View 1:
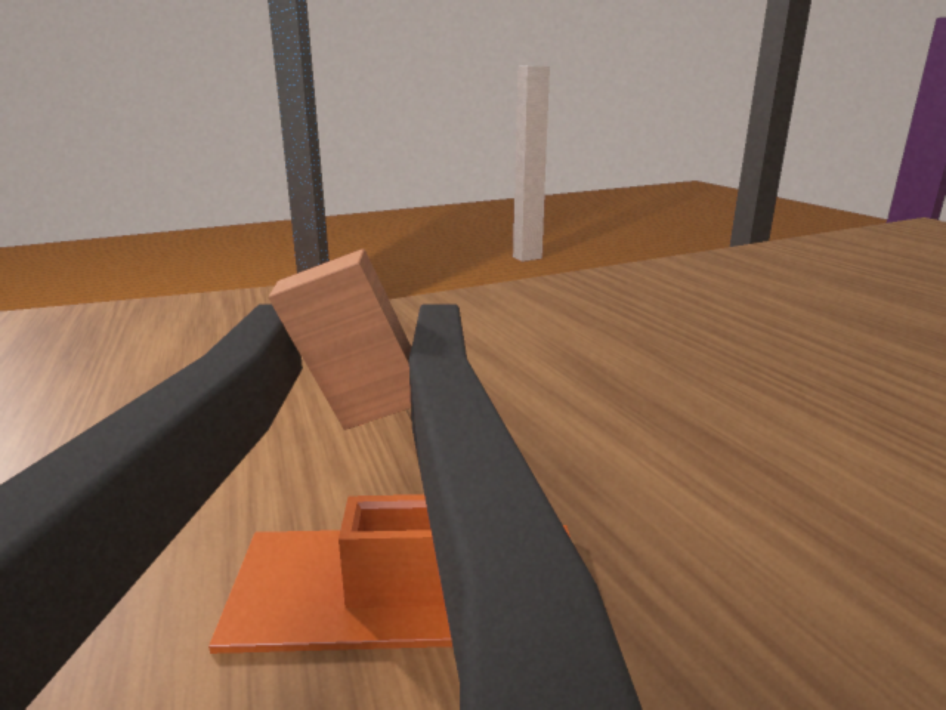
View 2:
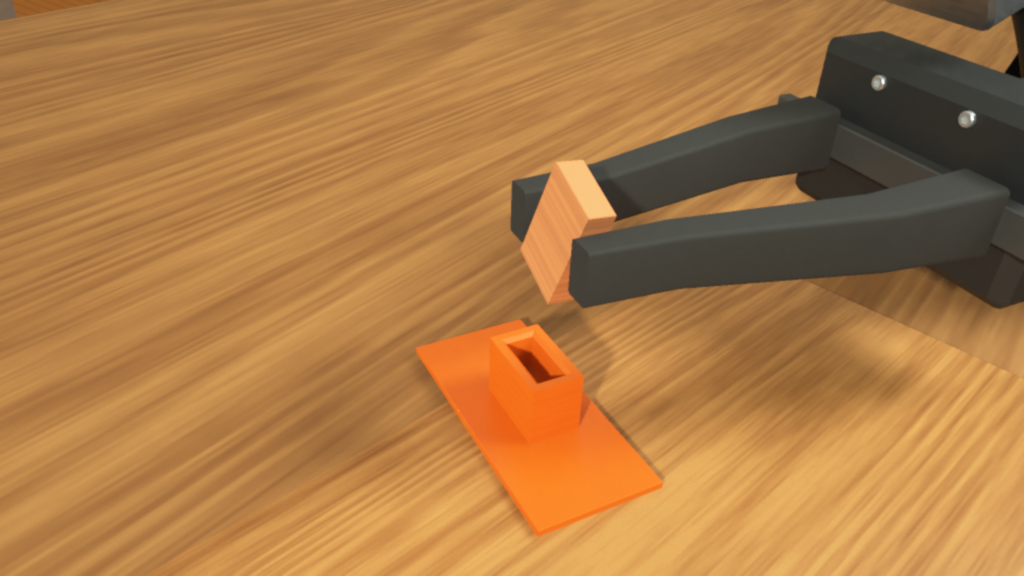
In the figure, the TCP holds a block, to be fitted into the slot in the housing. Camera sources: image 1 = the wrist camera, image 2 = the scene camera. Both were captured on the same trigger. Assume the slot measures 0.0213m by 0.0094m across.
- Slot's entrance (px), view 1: [402, 515]
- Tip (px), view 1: [387, 407]
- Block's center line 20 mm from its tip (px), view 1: [348, 333]
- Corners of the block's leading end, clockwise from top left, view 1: [349, 410], [429, 383], [427, 403], [344, 431]
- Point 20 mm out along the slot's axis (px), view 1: [399, 444]
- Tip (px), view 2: [546, 275]
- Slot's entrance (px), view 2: [535, 356]
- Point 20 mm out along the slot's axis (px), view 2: [538, 302]
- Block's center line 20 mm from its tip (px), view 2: [567, 227]
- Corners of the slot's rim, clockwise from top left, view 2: [506, 341], [532, 333], [566, 372], [538, 380]
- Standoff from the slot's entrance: 3.05 cm
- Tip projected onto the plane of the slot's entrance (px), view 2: [541, 359]
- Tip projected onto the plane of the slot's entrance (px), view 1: [393, 517]
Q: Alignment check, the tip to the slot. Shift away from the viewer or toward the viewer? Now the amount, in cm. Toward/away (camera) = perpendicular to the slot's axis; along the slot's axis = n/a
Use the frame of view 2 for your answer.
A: 0.14 cm away
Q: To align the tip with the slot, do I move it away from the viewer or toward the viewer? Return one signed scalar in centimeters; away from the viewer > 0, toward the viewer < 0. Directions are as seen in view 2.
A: 0.14
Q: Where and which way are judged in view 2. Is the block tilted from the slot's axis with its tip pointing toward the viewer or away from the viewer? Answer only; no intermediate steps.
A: Away
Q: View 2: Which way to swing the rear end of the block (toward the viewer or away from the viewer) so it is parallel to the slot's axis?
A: Away
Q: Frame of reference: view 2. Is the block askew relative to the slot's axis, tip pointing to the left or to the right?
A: Left
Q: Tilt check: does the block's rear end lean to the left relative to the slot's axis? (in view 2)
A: No
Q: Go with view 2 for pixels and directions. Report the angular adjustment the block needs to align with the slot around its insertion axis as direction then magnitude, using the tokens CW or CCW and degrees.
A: CCW 2
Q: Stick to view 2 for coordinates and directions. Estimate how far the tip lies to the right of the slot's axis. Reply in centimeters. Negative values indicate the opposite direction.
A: 0.18
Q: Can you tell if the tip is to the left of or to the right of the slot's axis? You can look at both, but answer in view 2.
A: Right
